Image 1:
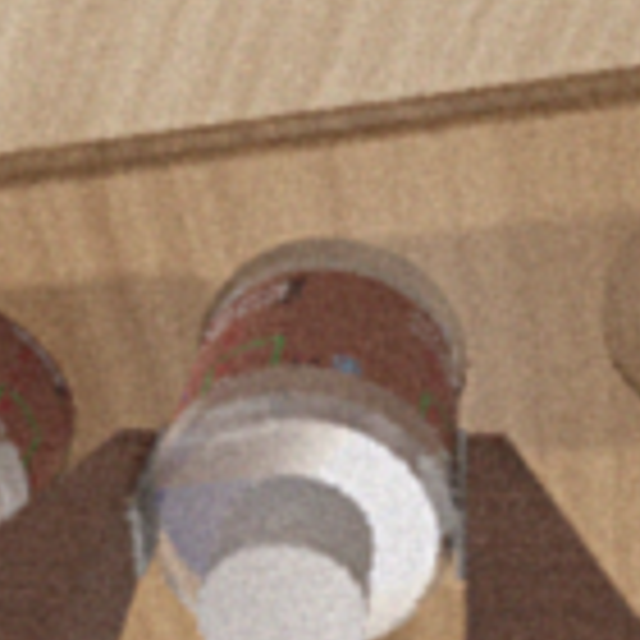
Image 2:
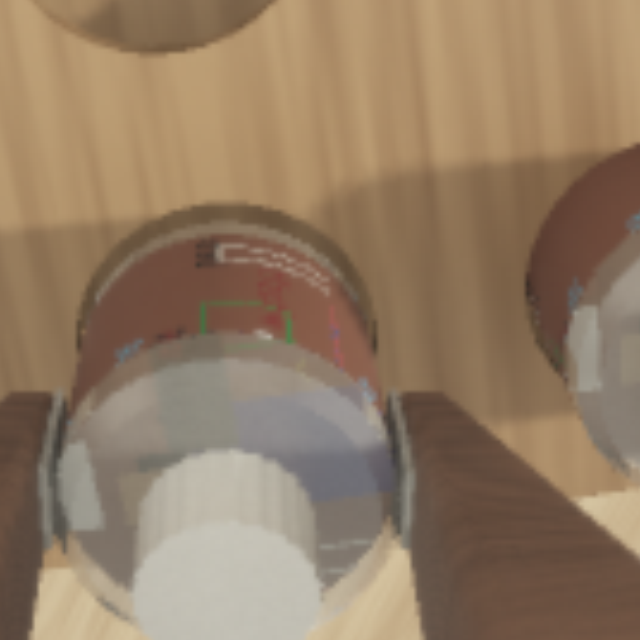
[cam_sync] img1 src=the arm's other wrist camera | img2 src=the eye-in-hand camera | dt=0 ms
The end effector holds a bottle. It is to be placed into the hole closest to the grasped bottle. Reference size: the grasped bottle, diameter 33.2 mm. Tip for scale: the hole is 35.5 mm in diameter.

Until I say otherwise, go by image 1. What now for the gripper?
It's lined up and straight, so guide it straight in.
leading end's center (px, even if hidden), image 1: (332, 366)
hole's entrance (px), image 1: (333, 360)
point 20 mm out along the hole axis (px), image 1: (316, 442)
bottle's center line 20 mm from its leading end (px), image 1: (315, 450)
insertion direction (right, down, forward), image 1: [0.00, -0.43, 0.90]
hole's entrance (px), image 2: (226, 343)
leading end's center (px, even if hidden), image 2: (226, 348)
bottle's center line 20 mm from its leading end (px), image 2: (226, 433)
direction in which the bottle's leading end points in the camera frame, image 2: [0.00, -0.33, 0.94]
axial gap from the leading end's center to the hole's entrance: 1.5 mm
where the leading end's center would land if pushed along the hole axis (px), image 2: (226, 342)
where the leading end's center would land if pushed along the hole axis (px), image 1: (333, 361)
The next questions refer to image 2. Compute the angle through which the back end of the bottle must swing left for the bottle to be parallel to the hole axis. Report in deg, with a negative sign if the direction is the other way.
0
